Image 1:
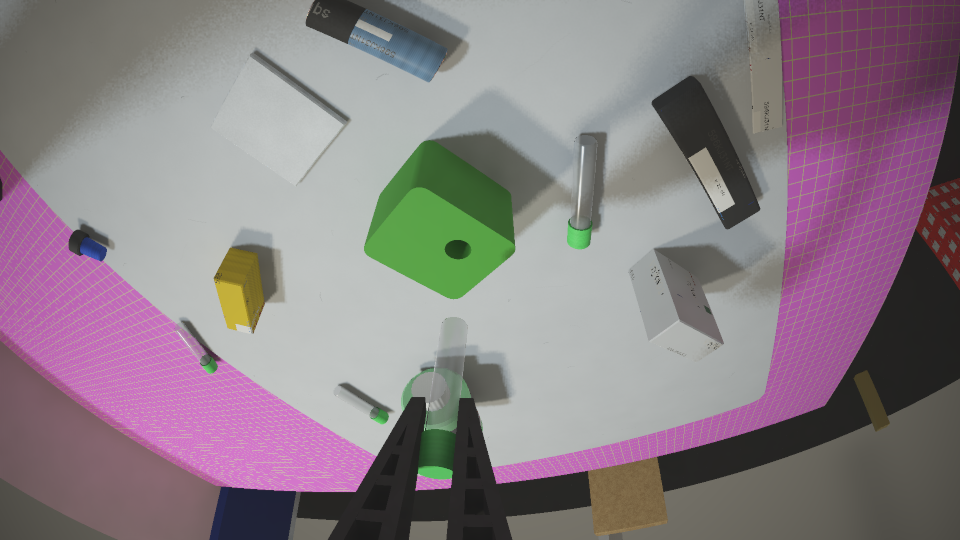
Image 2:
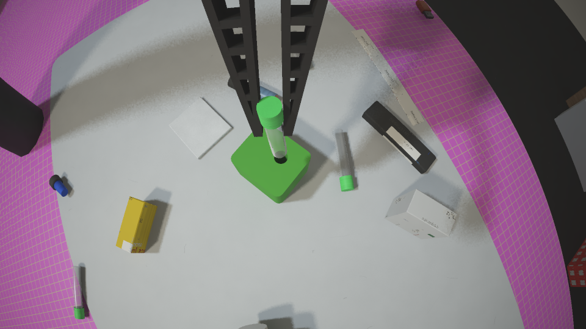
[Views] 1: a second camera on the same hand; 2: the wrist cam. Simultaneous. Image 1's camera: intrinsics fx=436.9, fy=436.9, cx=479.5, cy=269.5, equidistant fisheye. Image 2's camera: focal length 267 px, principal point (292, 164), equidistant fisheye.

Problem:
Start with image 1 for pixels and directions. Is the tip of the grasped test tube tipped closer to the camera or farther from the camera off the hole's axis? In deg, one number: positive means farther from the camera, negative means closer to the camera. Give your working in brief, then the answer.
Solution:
If it were straight, the grasped test tube would be seen about 53° from end-on
It's seen about 52° from end-on
Its tail end leans 53 - 52 = 1° closer to the camera, so its tip points farther from the camera
So: 1

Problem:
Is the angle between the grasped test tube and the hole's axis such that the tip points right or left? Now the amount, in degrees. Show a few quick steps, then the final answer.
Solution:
Tip at (454, 324)
50 mm back along its center line: (437, 457)
If it were straight, that would be at (448, 459)
The difference has a component of 10.4 px left
At about 3.45 px/mm, that's 10.4 / 3.45 = 3.0 mm
Its tail end leans asin(3.0 / 50) = 3° that way, so its tip points right
So: right, 3°

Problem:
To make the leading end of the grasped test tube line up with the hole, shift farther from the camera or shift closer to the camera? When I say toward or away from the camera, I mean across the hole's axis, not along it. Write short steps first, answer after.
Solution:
Image 1: tip at (454, 324), hole at (458, 249)
Image 2: tip at (279, 151), hole at (280, 157)
Let g be the gap along the axis, d the offset away from image 1's camera, and s the offset to the right in image 1
s ≈ 0.4 mm
In image 1 it looks 26.5 mm out along the axis: 0.68 g + 0.73 d = 26.5
In image 2 it looks 3.6 mm out along the axis: 0.31 g - 0.94 d - 0.13 s = 3.6
Solving: g = 31.9 mm, d = 6.6 mm
So: closer

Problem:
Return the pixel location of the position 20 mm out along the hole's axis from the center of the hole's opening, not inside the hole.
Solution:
(455, 287)

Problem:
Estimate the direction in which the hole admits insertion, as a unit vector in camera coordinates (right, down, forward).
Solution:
[0.01, -0.71, 0.70]

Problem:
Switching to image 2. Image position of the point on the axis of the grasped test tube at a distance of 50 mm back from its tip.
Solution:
(270, 112)

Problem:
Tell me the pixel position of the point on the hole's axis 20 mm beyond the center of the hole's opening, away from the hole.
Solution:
(280, 147)

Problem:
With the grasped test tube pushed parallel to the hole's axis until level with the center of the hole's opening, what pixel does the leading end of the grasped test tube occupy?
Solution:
(280, 165)

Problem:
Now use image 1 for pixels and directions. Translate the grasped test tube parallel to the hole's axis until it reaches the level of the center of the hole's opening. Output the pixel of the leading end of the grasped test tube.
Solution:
(458, 261)
